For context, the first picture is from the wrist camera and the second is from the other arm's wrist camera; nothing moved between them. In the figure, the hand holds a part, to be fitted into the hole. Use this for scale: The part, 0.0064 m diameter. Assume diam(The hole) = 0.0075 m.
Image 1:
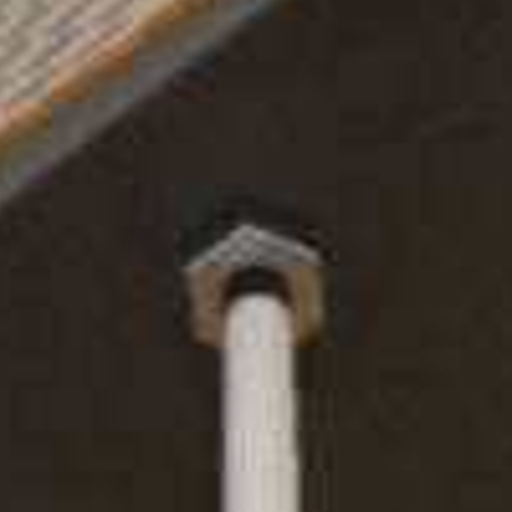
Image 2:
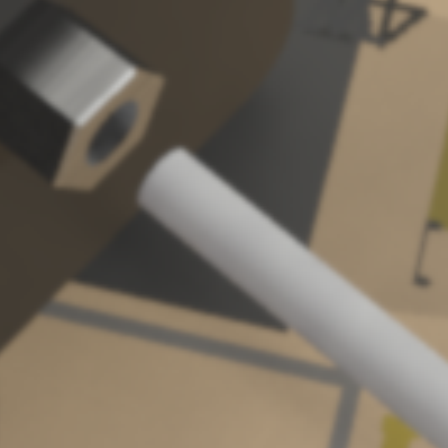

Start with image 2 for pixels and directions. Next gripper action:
It's lined up and straight, so guide it straight in.
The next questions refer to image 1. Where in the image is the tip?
(258, 326)
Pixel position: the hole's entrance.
(255, 298)
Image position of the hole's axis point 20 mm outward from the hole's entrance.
(260, 368)
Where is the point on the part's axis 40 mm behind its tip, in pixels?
(260, 488)
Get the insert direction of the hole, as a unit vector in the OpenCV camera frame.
[-0.01, -0.49, 0.87]
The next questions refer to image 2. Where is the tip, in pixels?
(162, 177)
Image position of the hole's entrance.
(112, 133)
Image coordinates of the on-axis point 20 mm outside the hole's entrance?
(276, 259)
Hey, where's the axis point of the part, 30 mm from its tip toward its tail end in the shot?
(413, 382)
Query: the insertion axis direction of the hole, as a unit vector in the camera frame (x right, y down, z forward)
[-0.75, -0.57, 0.33]
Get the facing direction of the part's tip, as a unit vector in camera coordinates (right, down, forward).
[-0.74, -0.59, 0.34]
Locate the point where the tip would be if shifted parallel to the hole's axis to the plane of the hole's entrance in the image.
(110, 138)
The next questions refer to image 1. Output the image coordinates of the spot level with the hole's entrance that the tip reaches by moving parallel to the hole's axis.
(256, 304)
